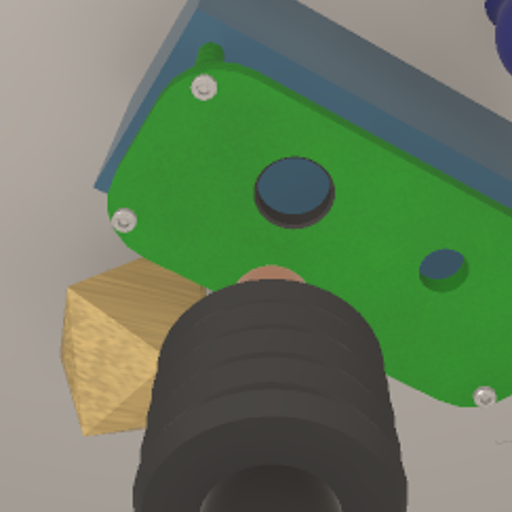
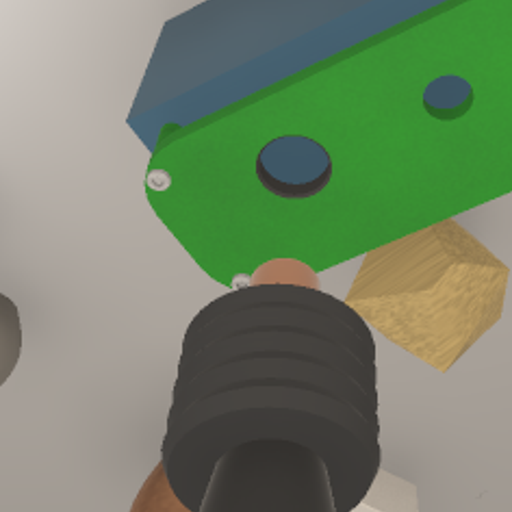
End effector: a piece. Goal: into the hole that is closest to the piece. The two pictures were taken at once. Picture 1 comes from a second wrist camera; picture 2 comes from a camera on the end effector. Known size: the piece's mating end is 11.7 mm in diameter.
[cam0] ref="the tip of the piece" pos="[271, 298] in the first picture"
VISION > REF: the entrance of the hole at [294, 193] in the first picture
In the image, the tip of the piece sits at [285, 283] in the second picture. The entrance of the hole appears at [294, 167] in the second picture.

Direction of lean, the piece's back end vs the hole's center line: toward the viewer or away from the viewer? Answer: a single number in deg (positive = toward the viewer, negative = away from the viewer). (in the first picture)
0
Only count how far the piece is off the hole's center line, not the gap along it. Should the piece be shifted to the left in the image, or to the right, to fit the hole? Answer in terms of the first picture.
It should be shifted to the right.
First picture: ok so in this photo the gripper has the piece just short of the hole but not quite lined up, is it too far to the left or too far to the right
too far to the left
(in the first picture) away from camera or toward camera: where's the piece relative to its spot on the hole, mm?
away from camera, 2 mm
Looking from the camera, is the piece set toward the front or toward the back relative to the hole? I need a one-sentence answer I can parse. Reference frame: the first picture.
It is set toward the back.
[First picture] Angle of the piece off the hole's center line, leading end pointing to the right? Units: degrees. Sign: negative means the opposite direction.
0
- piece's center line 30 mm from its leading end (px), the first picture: [270, 459]
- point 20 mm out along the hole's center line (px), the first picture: [297, 255]
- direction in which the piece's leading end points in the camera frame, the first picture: [-0.02, -0.31, 0.95]
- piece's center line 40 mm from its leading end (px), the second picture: [270, 488]
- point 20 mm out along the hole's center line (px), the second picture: [289, 232]
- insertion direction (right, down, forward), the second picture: [-0.05, -0.59, 0.80]
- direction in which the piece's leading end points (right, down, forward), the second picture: [-0.05, -0.59, 0.80]
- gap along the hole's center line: 28 mm
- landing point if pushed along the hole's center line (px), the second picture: [292, 187]
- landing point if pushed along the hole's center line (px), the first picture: [271, 203]
